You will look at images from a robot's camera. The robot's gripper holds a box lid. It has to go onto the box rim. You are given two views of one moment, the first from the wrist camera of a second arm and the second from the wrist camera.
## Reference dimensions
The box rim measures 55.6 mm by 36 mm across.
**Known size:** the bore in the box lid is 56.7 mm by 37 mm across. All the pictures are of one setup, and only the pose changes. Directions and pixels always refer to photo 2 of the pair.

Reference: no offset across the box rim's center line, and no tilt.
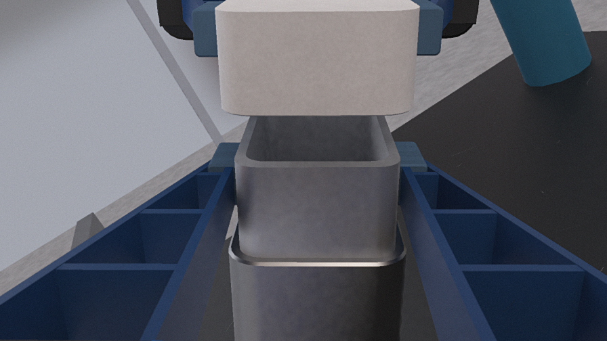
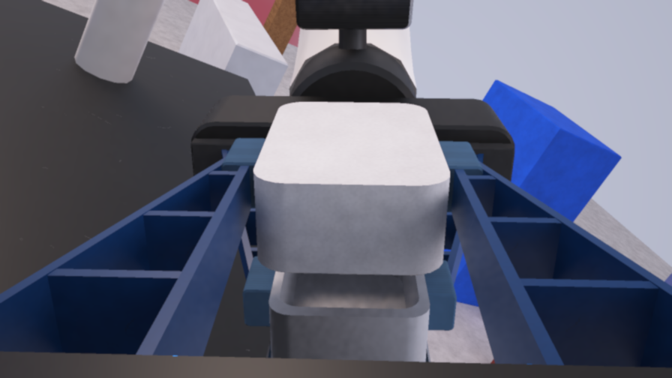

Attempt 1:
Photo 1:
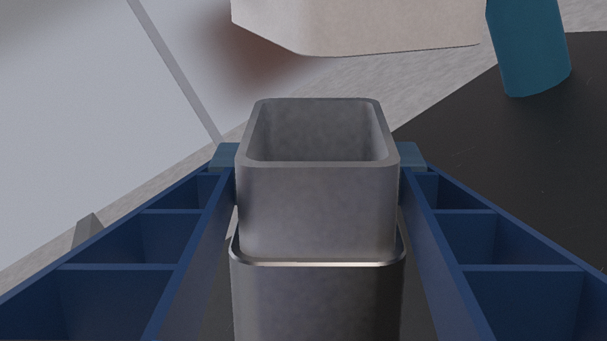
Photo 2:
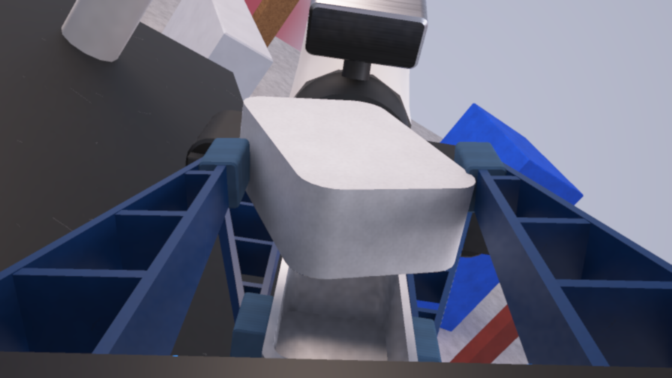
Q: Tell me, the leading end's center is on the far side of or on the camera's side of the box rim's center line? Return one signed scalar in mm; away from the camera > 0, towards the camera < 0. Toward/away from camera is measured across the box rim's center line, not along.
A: +3.1

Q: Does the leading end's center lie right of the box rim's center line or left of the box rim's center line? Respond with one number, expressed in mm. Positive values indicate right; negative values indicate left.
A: -6.0

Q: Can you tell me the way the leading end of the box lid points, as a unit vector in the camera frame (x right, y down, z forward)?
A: [-0.15, 0.91, 0.39]

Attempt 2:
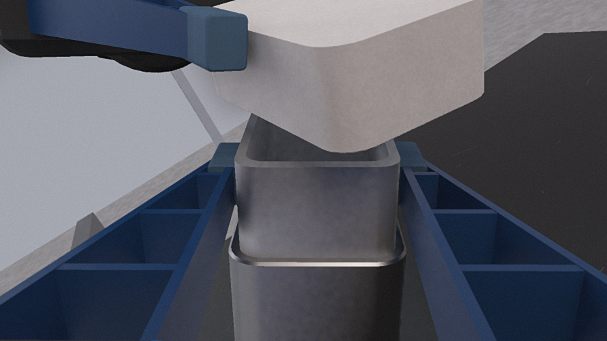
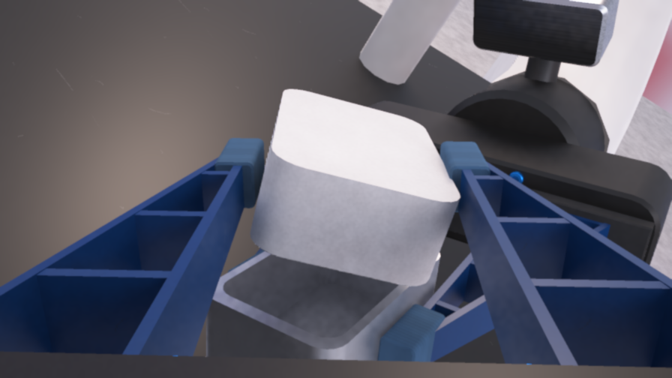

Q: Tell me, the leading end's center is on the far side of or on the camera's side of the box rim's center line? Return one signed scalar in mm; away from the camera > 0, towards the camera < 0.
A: +9.3

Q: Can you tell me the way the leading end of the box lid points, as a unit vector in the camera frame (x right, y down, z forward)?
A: [-0.27, 0.89, 0.37]

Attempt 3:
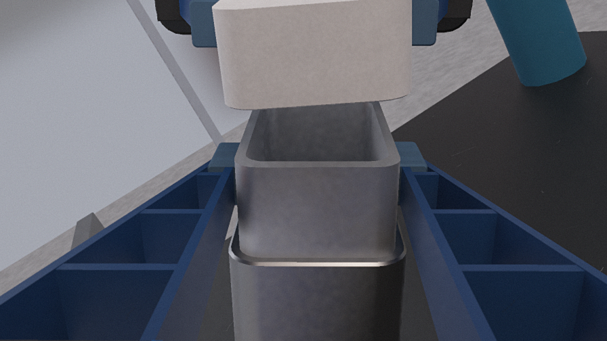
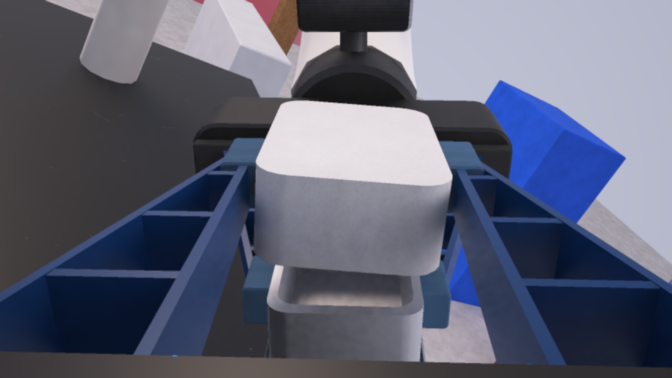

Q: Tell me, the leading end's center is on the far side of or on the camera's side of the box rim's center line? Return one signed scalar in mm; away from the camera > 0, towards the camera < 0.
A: -3.6

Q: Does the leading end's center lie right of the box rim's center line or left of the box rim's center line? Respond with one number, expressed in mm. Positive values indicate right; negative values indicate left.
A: 0.0

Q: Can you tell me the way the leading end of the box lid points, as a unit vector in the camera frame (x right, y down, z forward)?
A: [-0.07, 0.93, 0.37]

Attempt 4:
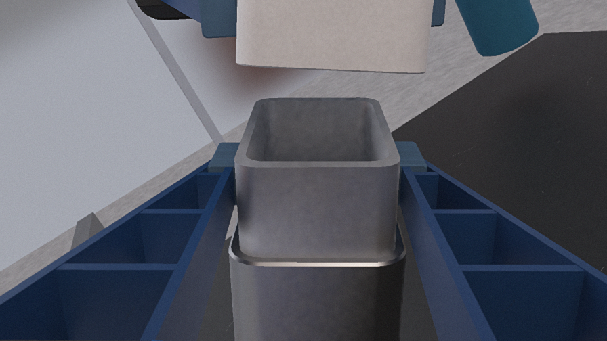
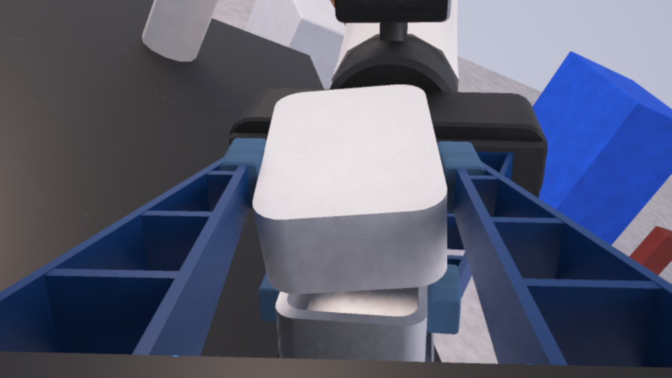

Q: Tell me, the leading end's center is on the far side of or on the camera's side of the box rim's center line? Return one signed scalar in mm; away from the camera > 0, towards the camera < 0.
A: -3.3

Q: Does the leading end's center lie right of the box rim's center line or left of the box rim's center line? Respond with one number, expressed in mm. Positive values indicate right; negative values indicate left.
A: -1.0

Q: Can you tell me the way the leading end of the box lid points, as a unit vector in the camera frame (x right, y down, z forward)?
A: [0.10, 0.83, 0.54]
